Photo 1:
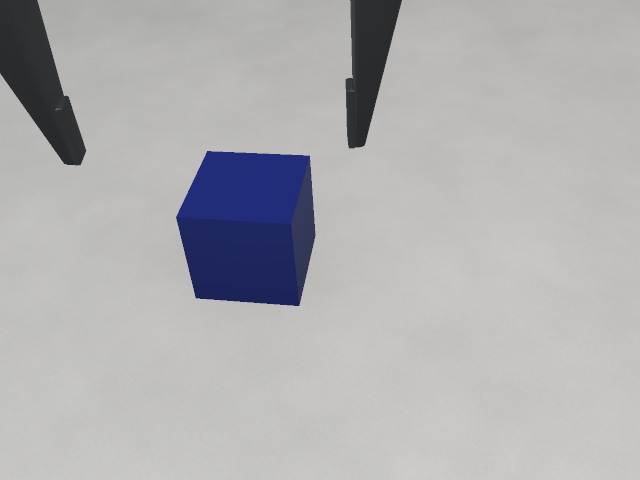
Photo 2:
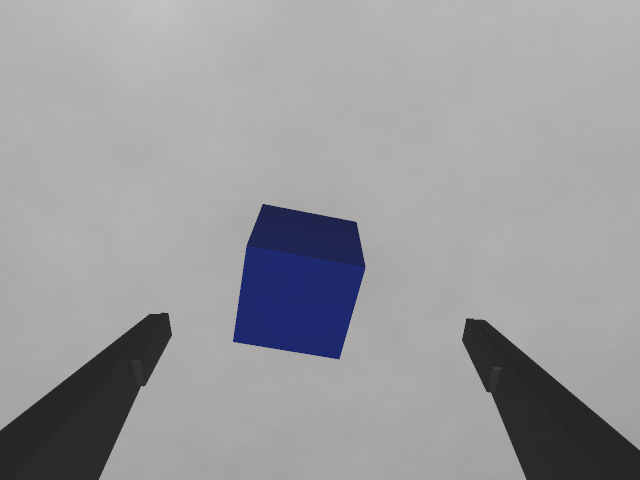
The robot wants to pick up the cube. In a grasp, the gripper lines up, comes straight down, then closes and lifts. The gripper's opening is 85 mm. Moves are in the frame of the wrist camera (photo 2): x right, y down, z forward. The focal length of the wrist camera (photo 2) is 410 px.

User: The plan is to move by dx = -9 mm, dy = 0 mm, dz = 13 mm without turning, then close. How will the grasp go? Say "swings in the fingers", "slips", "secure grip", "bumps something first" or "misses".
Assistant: misses

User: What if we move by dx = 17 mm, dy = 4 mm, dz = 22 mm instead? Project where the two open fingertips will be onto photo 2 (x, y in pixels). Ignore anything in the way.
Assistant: [242, 321] and [488, 326]

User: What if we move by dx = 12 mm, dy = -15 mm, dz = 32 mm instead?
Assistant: [235, 264] and [466, 269]
